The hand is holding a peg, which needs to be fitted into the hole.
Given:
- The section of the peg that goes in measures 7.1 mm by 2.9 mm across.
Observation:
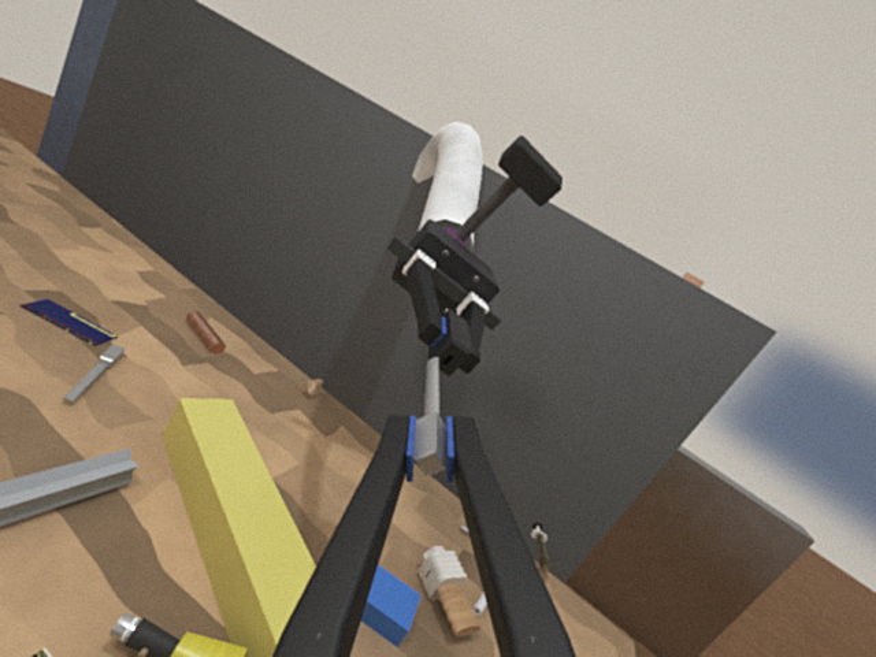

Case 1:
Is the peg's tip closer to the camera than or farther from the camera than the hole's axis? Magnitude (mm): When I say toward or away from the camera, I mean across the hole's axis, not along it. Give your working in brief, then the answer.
Tip at (432, 360), hole at (447, 360)
Gap along the axis ≈ 6.8 mm
Pushed straight in, it lands at (432, 355)
Its miss has a component of 6.0 px closer to the camera
Scale that way ≈ 1.63 px/mm
Offset = 6.0 / 1.63 = 3.7 mm
Answer: 3.7 mm closer
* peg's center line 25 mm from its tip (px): (432, 384)
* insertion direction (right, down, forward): [0.00, -0.39, 0.92]
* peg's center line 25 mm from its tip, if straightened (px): (432, 384)
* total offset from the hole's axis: 8.8 mm
